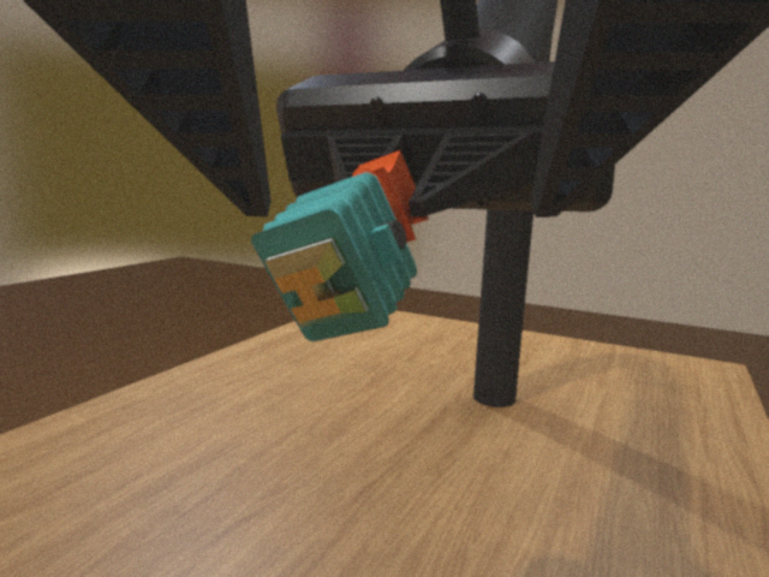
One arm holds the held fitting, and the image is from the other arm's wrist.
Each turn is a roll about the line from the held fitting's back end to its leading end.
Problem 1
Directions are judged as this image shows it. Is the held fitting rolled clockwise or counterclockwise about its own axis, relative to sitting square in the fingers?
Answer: counterclockwise

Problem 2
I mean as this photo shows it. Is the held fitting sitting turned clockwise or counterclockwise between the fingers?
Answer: counterclockwise
